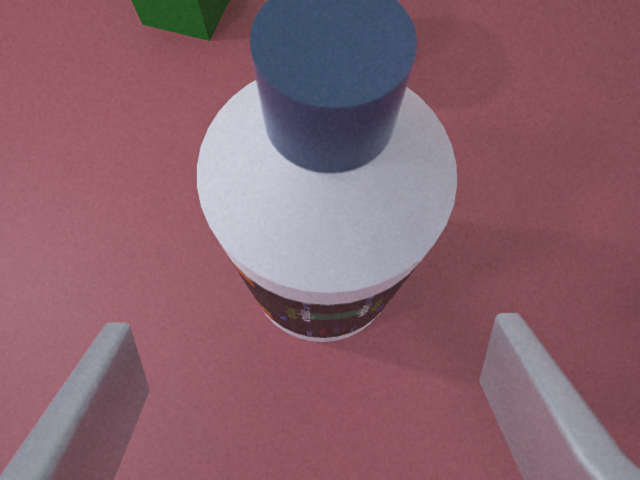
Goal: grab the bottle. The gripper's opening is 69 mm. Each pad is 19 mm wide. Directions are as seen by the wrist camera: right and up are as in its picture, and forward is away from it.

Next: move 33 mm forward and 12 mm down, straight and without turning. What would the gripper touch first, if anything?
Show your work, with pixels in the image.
Path of the gripper's tip: (315, 355) to (315, 366)
Height above the table: 109 mm to 74 mm
Nothing is in the way.
Answer: Nothing
